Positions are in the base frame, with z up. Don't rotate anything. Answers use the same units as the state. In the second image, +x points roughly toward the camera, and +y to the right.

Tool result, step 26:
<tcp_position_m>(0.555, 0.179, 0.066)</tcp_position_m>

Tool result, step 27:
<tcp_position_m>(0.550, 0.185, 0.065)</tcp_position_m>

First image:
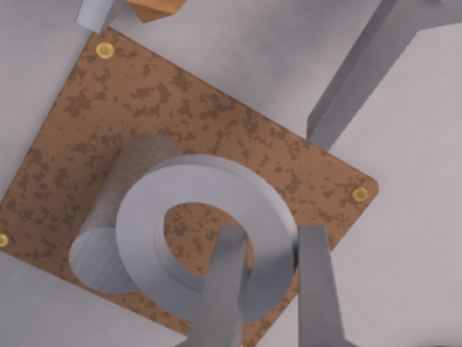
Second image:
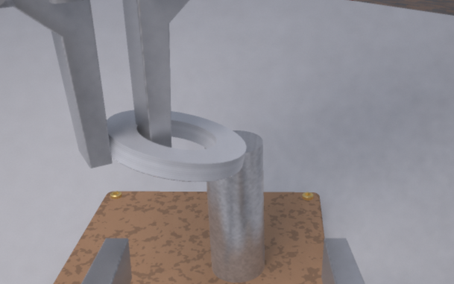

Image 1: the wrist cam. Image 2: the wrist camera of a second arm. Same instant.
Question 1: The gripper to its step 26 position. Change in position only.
(0.005, -0.006, 0.001)

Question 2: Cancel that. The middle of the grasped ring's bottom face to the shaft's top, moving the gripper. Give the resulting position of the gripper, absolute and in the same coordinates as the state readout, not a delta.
(0.529, 0.204, 0.057)

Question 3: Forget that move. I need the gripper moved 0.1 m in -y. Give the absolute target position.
(0.550, 0.085, 0.065)
